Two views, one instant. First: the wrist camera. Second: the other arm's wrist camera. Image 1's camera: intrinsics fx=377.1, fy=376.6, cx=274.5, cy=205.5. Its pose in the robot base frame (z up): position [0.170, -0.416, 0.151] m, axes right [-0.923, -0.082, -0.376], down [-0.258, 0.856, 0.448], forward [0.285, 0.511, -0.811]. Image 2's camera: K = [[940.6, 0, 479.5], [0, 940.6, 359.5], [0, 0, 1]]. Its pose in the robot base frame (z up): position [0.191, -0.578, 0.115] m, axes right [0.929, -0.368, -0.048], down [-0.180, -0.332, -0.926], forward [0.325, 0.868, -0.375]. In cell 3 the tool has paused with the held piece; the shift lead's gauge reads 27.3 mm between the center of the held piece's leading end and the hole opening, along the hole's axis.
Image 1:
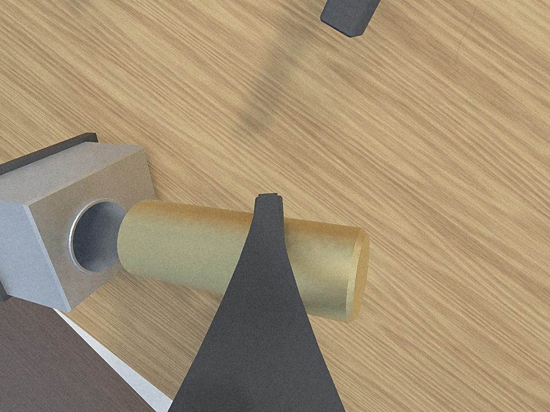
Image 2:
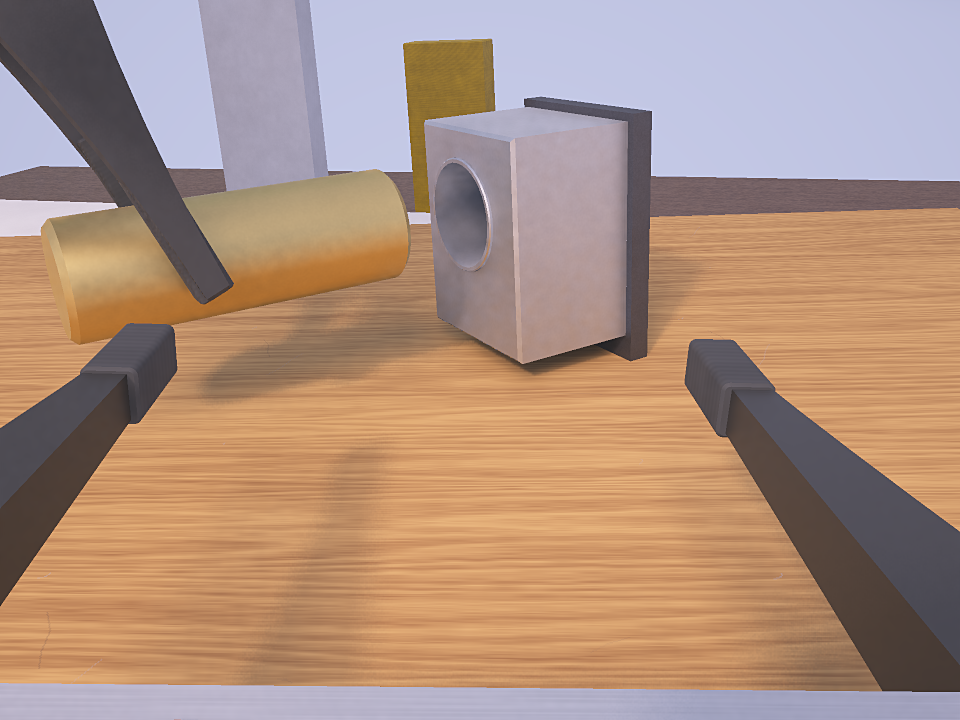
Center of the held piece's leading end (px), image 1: (142, 236)
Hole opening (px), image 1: (103, 236)
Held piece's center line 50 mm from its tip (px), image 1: (252, 256)
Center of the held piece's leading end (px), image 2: (388, 223)
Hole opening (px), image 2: (459, 215)
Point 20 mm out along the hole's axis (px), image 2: (401, 226)
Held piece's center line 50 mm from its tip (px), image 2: (216, 254)
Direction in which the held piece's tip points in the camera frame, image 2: [0.86, -0.23, 0.46]
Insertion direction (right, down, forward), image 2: [0.86, -0.23, 0.46]
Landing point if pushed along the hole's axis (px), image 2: (470, 208)
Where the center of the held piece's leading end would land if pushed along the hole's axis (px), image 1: (93, 227)
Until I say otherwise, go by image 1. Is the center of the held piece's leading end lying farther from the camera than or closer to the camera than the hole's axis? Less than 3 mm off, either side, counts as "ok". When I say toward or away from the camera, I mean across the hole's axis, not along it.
Closer
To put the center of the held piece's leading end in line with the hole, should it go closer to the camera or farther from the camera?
Farther
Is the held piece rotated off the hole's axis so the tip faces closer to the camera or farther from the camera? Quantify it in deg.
0°
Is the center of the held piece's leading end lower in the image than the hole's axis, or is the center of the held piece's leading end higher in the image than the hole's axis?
Higher
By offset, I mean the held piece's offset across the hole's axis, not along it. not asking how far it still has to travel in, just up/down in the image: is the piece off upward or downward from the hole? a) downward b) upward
b
